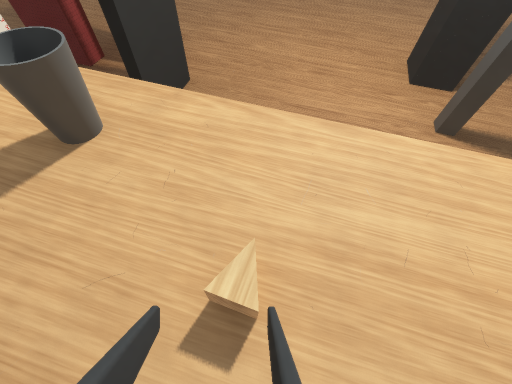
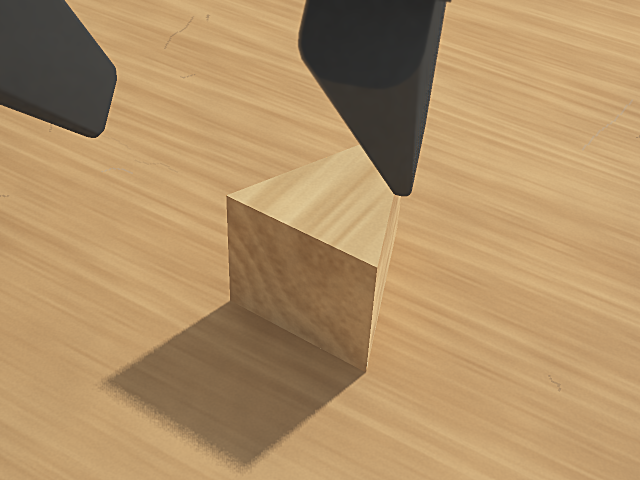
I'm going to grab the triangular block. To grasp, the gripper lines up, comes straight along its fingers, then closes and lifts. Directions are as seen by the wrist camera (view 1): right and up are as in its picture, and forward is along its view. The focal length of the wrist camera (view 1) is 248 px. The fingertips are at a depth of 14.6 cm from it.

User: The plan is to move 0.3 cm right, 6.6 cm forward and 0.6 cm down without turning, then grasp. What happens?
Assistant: It's held firmly, and lifts cleanly.

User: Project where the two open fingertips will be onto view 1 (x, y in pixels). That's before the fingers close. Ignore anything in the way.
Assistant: [193, 285] and [267, 285]
